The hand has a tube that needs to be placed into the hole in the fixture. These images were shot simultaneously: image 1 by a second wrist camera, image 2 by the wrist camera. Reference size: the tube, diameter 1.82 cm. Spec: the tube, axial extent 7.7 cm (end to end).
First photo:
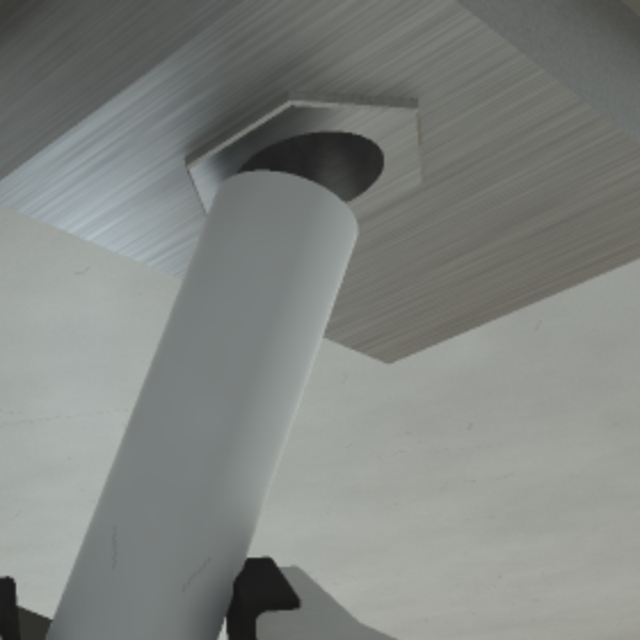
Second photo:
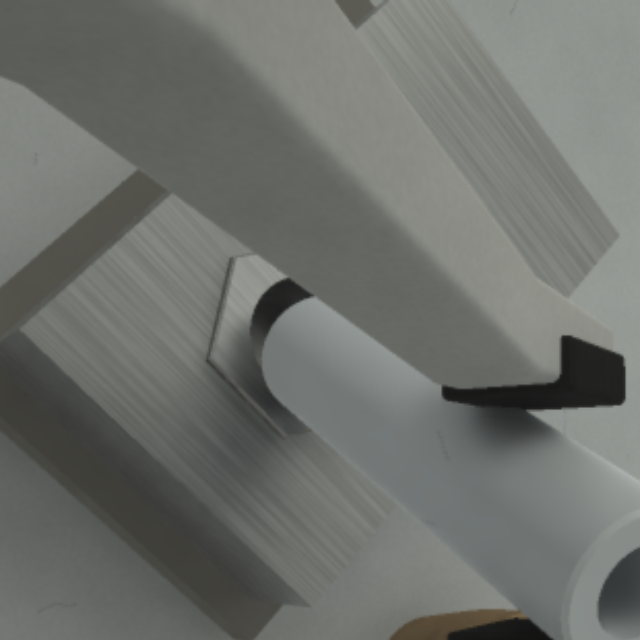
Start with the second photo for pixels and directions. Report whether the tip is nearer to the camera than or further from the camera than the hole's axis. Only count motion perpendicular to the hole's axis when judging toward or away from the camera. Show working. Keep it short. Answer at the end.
The second photo: tip at [321, 355], hole at [309, 337]
The first photo: tip at [285, 217], hole at [307, 176]
Let g be the gap along the axis, d the offset away from the second photo's camera, and s the offset downward in the second photo
s ≈ 3.2 mm
In the second photo it looks 0.7 mm out along the axis: 0.44 g + 0.9 d - 0.02 s = 0.7
In the first photo it looks 4.2 mm out along the axis: 0.85 g + 0.52 d + 0.06 s = 4.2
Solving: g = 6.0 mm, d = -2.1 mm
Answer: nearer
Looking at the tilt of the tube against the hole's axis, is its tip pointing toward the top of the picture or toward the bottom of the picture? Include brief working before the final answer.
Tip at [321, 355]
50 mm back along its center line: [496, 485]
If it were straight, that would be at [514, 300]
The difference has a component of 171.6 px toward the bottom of the picture
At about 8.79 px/mm, that's 171.6 / 8.79 = 19.5 mm
Its rear end leans asin(19.5 / 50) = 23° that way, so its tip points toward the top of the picture
Answer: up
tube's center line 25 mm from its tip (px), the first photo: [221, 393]
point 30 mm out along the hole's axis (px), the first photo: [339, 396]
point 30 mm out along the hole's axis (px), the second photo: [406, 305]
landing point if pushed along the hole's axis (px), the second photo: [303, 360]
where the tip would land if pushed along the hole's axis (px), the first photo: [279, 174]
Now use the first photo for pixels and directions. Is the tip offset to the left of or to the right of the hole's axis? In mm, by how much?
3.4 mm left
